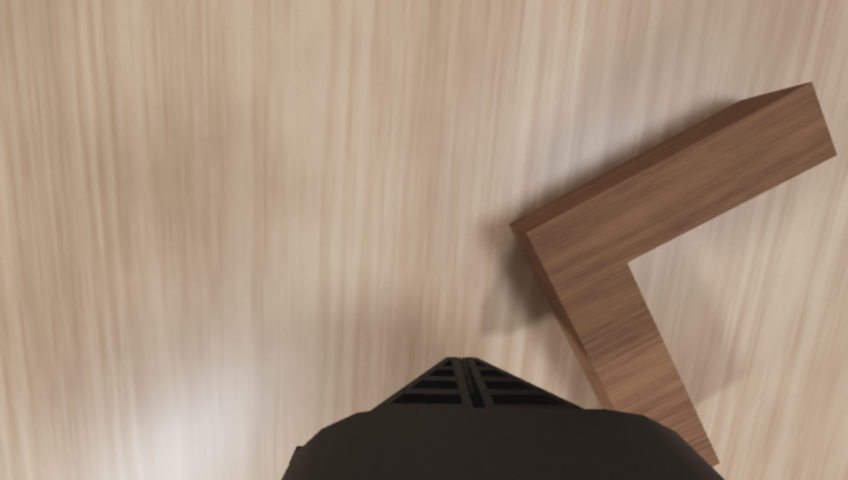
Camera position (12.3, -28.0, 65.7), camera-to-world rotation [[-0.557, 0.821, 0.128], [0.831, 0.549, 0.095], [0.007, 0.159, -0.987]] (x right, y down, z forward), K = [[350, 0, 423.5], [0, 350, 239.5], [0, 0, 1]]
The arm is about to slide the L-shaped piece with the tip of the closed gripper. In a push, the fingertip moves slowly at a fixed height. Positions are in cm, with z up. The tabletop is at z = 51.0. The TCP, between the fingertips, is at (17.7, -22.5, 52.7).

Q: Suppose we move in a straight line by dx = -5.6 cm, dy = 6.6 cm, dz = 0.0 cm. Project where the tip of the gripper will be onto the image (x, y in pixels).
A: (676, 349)

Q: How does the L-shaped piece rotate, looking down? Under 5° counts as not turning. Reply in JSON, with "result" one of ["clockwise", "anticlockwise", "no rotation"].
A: {"result": "anticlockwise"}
